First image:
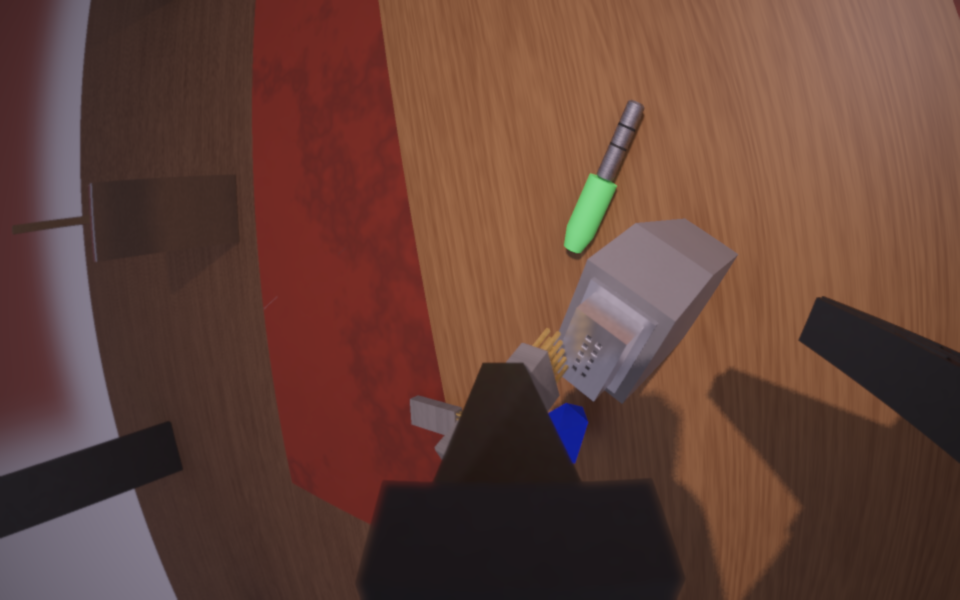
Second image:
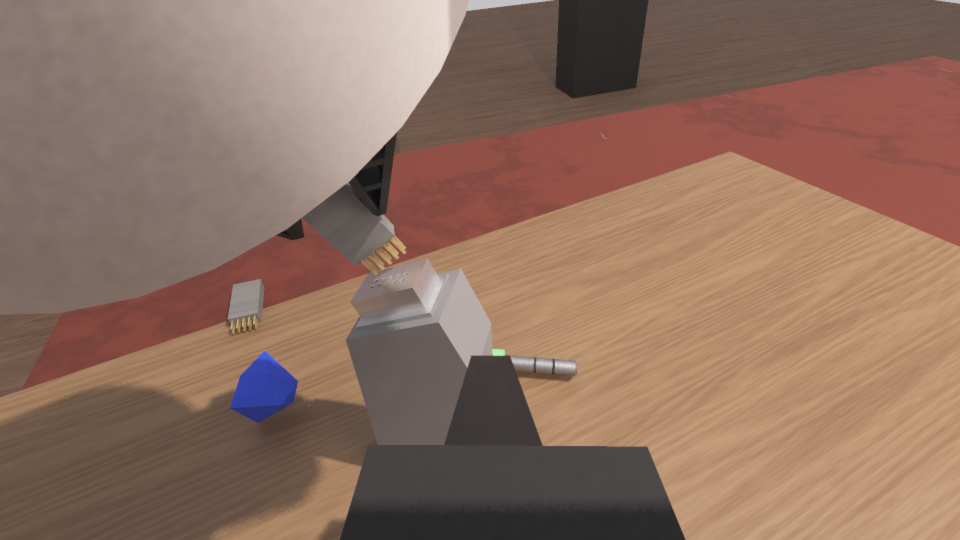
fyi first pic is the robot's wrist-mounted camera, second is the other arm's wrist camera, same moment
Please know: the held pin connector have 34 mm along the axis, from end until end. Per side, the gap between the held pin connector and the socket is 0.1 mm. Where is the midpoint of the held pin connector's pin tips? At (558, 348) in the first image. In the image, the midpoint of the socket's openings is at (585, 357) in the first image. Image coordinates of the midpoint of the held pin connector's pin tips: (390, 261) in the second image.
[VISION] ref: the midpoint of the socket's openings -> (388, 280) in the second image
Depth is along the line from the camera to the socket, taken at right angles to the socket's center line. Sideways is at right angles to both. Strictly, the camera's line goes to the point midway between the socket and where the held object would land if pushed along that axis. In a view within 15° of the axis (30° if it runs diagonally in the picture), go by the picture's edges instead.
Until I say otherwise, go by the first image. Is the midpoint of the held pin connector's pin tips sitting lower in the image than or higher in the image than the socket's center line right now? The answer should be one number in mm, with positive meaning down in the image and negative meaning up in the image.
-5.4
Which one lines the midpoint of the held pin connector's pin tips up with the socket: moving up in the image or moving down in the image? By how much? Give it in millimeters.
Down, 5.4 mm
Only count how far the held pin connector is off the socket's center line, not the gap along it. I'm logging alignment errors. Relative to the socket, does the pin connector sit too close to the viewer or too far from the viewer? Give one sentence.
It sits too far from the viewer.
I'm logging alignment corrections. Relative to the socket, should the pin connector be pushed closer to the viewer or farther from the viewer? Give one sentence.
It should be pushed closer to the viewer.
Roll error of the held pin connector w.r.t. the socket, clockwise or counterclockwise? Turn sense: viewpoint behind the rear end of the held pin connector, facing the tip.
Counterclockwise
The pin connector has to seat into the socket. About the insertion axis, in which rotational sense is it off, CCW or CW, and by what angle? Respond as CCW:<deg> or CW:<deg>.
CCW:23
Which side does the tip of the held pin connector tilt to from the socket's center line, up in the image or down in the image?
Up
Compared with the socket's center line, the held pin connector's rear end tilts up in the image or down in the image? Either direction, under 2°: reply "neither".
Down
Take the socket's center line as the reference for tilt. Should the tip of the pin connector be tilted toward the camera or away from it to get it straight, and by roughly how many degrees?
Away from the camera, 8°
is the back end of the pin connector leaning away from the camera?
yes
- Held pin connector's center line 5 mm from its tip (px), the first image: (545, 365)
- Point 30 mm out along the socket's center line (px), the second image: (325, 184)
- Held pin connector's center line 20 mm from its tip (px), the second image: (338, 210)
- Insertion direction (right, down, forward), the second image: [0.41, 0.77, 0.48]
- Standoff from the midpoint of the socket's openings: 2.3 mm
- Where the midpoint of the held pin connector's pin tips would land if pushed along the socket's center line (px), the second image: (394, 267)
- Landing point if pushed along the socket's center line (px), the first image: (564, 342)
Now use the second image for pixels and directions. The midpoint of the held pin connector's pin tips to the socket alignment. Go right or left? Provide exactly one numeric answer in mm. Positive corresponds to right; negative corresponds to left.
-3.1
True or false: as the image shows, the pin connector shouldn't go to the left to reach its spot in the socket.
False
